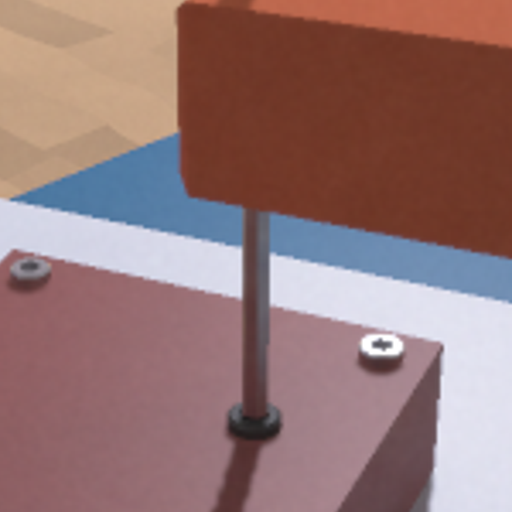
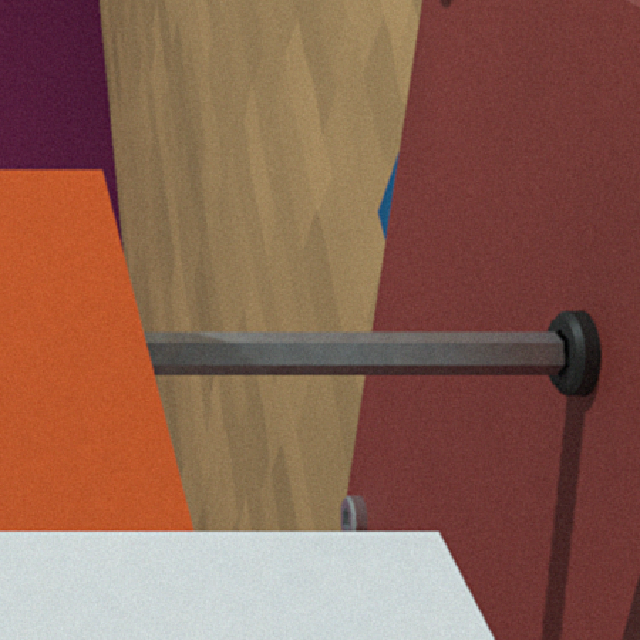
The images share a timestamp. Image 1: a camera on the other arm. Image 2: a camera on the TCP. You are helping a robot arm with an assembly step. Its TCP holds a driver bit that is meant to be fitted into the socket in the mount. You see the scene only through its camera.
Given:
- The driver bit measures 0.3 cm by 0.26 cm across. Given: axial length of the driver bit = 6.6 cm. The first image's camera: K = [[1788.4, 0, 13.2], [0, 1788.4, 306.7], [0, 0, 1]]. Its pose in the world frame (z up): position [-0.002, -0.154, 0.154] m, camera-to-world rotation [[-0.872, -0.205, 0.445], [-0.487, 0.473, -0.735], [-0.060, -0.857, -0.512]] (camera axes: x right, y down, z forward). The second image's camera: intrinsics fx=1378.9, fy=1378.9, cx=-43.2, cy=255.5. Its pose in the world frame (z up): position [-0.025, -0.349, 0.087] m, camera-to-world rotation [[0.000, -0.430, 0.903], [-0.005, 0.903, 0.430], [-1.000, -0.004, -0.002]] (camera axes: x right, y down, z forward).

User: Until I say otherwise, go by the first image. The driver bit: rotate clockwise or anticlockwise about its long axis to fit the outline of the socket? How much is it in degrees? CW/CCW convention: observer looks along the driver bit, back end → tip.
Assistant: 0°
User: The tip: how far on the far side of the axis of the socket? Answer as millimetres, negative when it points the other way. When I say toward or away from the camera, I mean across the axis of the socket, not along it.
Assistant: 0
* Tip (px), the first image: [254, 412]
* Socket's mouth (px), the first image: [254, 413]
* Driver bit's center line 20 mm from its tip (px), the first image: [256, 249]
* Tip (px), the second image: [557, 353]
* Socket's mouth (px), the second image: [559, 353]
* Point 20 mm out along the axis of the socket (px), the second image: [272, 352]
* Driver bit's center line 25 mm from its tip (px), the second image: [198, 353]
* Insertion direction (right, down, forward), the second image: [1.00, 0.00, 0.00]
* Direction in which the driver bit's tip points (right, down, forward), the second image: [1.00, 0.00, 0.00]
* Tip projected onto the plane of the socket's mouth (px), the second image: [560, 353]
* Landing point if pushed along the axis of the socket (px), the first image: [254, 413]
